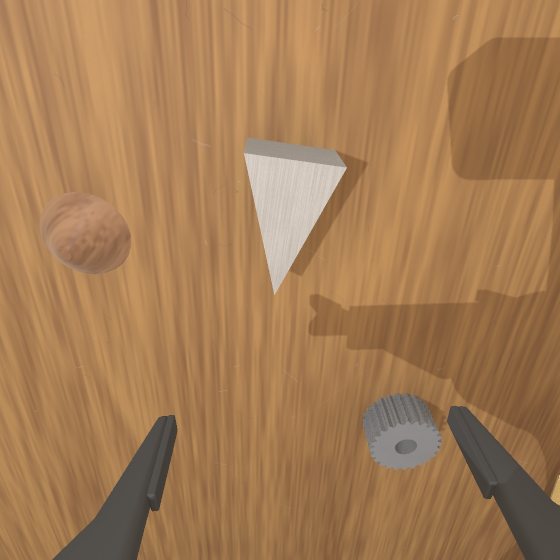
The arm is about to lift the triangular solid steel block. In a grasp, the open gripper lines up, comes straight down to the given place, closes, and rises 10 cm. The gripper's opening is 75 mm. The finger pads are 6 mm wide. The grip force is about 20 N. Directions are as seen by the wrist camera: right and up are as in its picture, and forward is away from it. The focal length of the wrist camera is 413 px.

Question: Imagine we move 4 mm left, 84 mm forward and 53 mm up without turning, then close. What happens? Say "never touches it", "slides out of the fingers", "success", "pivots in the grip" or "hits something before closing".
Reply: success

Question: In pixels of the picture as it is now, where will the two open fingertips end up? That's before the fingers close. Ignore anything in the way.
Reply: [211, 251] and [367, 247]

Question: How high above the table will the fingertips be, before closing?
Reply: 11 mm

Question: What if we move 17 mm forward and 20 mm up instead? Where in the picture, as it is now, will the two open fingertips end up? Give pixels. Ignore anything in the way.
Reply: [190, 339] and [425, 332]

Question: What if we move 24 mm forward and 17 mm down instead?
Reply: [194, 447] and [418, 439]

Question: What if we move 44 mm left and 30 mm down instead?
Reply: [17, 532] and [290, 522]

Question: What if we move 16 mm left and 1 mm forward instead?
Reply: [119, 422] and [389, 414]

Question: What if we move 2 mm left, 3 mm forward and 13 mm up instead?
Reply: [171, 372] and [435, 364]

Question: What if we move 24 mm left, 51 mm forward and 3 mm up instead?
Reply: [148, 369] and [336, 363]

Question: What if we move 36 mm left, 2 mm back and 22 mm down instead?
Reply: [42, 504] and [318, 494]
